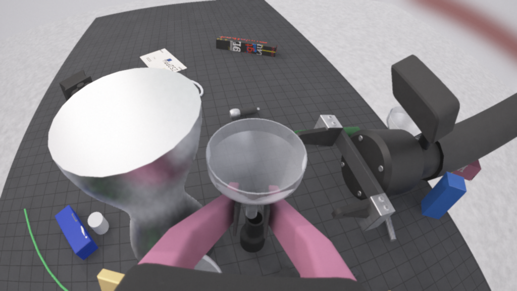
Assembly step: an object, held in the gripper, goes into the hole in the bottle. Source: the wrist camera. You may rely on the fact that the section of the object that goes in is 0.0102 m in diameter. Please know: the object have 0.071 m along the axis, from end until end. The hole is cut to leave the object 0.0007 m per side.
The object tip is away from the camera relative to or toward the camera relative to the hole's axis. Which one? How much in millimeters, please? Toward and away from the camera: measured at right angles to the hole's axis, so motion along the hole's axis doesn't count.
Away, 2 mm
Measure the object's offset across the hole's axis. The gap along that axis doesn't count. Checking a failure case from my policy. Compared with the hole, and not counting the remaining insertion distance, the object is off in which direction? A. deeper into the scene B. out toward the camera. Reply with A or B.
A
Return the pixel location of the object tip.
(251, 214)
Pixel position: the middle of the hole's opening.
(255, 217)
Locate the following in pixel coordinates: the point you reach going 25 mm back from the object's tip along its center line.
(252, 196)
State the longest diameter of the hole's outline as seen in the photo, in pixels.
15 px
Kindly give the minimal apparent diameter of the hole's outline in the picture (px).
13 px
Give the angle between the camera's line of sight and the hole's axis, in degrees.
28°
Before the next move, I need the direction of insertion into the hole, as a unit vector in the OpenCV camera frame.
[-0.07, 0.69, 0.72]
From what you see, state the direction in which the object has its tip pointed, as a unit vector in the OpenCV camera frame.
[-0.07, 0.69, 0.72]
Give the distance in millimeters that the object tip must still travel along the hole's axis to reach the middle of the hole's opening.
1 mm
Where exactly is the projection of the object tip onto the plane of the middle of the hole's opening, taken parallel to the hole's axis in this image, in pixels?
(251, 214)
